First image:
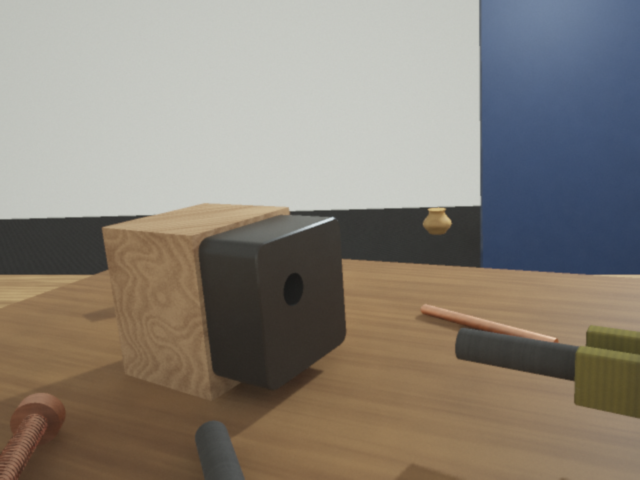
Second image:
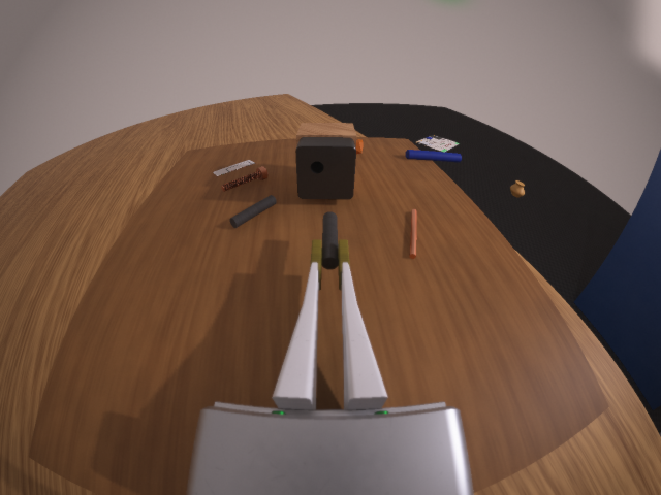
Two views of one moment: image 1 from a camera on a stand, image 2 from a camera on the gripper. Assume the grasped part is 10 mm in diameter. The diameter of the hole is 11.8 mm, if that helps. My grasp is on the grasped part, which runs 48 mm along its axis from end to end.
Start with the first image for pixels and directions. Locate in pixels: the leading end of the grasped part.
(460, 343)
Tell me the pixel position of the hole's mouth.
(293, 289)
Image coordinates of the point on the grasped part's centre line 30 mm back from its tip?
(561, 361)
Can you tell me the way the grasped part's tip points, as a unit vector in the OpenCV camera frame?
[-0.83, -0.07, 0.55]
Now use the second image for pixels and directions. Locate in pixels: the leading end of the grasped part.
(330, 217)
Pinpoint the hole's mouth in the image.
(317, 167)
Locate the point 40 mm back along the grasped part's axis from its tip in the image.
(330, 254)
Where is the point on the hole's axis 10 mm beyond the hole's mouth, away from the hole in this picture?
(316, 172)
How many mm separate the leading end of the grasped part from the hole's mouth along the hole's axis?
56.2 mm
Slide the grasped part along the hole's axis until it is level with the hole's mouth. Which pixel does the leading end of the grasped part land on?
(330, 182)
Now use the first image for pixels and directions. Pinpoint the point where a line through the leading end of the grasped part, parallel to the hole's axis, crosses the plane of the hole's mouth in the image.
(314, 318)
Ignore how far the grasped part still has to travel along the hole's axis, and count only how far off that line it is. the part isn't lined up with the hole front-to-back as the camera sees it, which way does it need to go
forward, toward the camera
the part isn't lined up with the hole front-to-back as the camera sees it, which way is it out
back, away from the camera
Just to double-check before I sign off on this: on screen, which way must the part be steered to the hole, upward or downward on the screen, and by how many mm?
Upward, 8.9 mm
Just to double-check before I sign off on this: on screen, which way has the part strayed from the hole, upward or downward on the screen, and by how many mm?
Downward, 8.9 mm
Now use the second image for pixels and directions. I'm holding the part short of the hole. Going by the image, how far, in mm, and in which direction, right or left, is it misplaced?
11.9 mm, right
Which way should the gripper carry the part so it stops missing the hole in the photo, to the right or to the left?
It should carry it to the left.
